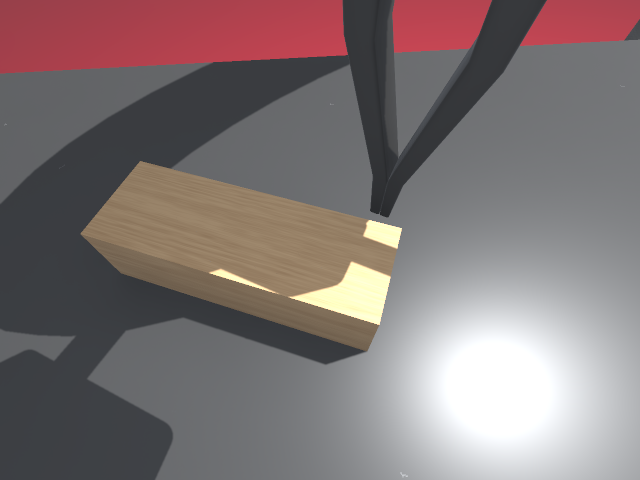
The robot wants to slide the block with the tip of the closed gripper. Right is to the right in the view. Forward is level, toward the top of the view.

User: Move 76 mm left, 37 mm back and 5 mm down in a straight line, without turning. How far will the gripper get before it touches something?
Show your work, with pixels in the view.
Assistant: Path of the gripper's tip: [384, 201] to [211, 278]
Height above the table: 27 mm to 22 mm
After 15 mm, a finger hits the block at [361, 218].
Answer: About 15 mm
